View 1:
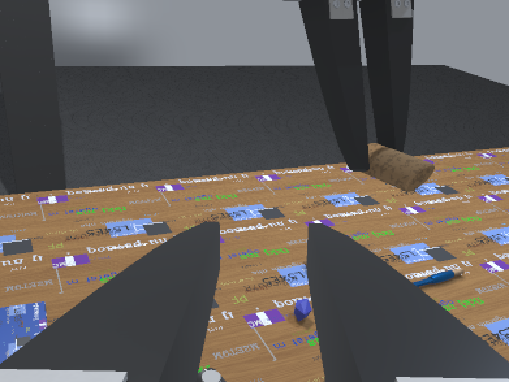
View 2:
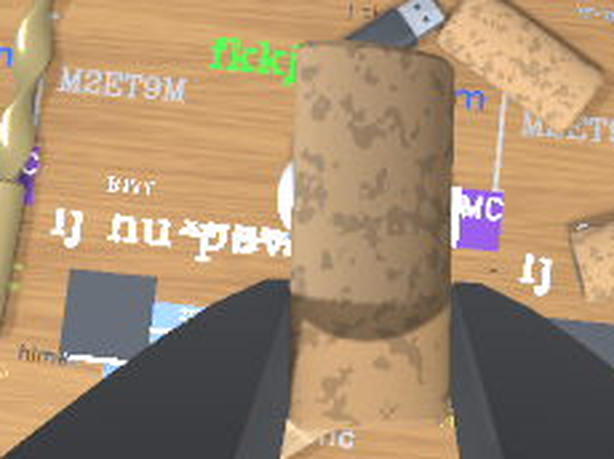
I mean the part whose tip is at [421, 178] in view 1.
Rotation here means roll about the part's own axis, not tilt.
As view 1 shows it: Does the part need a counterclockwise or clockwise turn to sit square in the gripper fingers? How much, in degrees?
clockwise, 28 degrees

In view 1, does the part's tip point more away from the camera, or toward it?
toward
